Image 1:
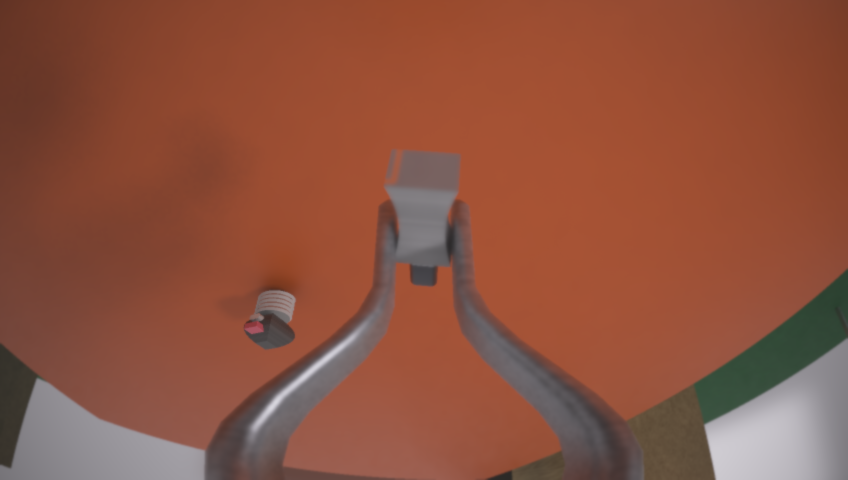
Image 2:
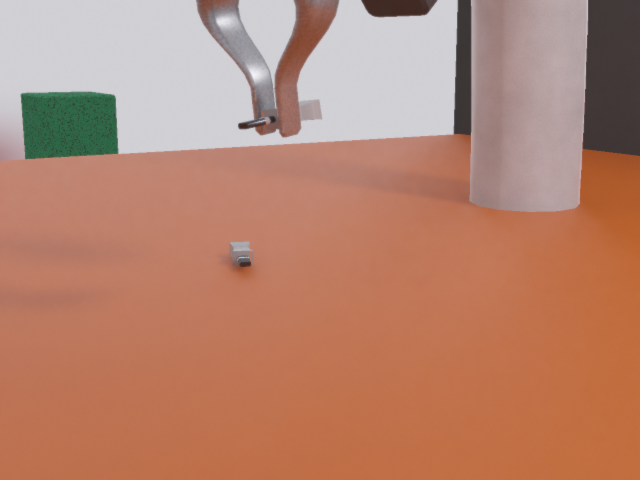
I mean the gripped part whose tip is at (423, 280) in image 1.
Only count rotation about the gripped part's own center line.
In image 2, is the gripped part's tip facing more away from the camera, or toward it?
Toward

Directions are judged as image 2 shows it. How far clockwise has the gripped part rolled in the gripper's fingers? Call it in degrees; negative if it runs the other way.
-6

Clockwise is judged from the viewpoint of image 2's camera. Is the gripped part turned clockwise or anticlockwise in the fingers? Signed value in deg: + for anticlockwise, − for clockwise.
6
